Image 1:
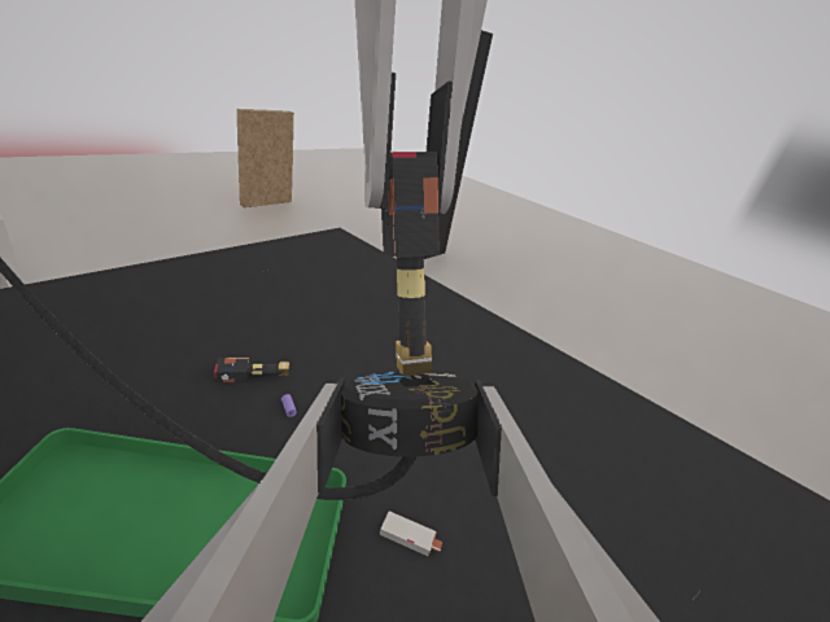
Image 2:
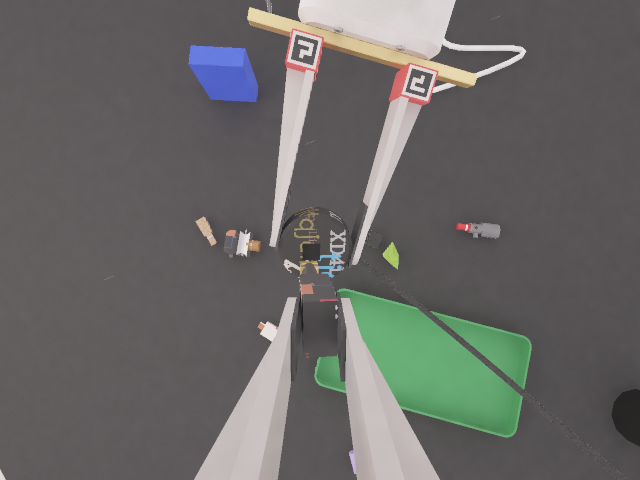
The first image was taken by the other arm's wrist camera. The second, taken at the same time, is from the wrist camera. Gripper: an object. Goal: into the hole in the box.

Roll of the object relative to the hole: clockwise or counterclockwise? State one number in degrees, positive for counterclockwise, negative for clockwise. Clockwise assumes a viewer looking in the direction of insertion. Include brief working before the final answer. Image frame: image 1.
Across its leading end, its midline runs from (400, 372) to (427, 369)
Matched to the hole, that would run from (400, 372) to (427, 369)
So it's rolled about 0°
Answer: 0
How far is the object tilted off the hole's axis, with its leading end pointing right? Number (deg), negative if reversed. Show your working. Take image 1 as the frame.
Leading end at (414, 370)
50 mm back along its center line: (408, 230)
If it were straight, that would be at (413, 231)
The difference has a component of 4.6 px left
At about 2.87 px/mm, that's 4.6 / 2.87 = 1.6 mm
Its tail end leans asin(1.6 / 50) = 2° that way, so its leading end points right
Answer: 2
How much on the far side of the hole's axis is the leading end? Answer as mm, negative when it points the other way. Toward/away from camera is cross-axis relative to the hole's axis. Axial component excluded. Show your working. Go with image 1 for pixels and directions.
Image 1: leading end at (414, 370), hole at (416, 382)
Image 2: leading end at (308, 269), hole at (311, 251)
Let g be the gap along the axis, d the offset away from image 1's camera, and s the offset to the right in image 1
s ≈ -0.9 mm
In image 1 it looks 4.1 mm out along the axis: 0.98 g + 0.22 d = 4.1
In image 2 it looks 10.7 mm out along the axis: 0.4 g + 0.88 d - 0.25 s = 10.7
Solving: g = 1.7 mm, d = 11.1 mm
Answer: 11.1
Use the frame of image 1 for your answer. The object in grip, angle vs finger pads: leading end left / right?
right
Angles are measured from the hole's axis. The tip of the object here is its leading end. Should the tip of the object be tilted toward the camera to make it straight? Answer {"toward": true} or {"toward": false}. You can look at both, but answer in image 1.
{"toward": true}
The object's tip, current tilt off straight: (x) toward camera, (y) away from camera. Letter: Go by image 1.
y
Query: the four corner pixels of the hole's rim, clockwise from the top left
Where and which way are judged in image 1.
(397, 379), (427, 377), (436, 384), (404, 386)
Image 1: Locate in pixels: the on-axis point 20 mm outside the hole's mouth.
(416, 323)
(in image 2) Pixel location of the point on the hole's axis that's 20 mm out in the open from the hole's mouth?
(311, 266)
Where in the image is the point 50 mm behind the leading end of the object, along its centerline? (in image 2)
(315, 304)
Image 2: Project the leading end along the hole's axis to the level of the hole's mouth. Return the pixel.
(308, 268)
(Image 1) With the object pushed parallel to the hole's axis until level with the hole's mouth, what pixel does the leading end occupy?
(414, 375)
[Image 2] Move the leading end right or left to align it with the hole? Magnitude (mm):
right, 2.1 mm
